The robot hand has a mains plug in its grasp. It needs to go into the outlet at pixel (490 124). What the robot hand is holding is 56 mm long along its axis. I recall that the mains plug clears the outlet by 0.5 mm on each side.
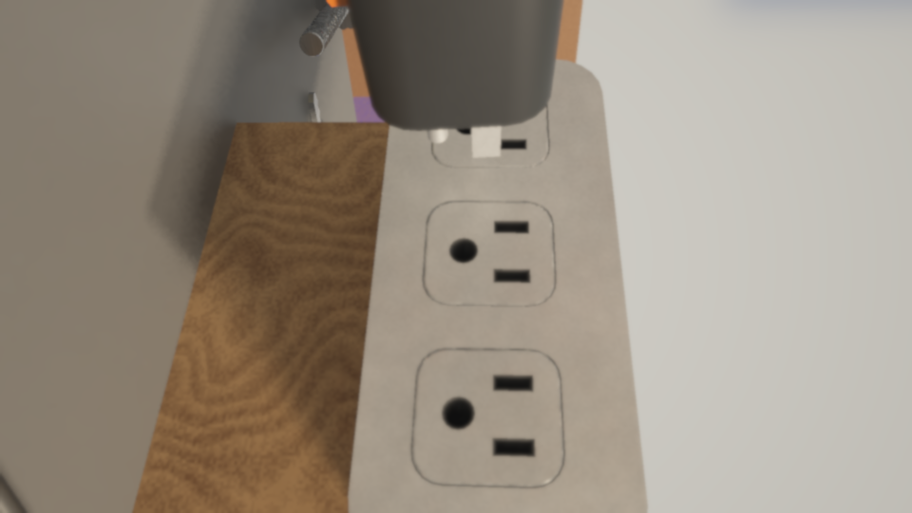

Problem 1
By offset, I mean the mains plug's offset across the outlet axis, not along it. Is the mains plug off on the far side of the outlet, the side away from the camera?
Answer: No

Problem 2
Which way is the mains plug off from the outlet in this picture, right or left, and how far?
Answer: Left, 6.8 mm

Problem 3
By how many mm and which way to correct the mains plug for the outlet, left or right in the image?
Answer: 6.8 mm right

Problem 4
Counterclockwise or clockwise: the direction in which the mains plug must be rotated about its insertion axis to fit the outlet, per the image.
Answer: clockwise
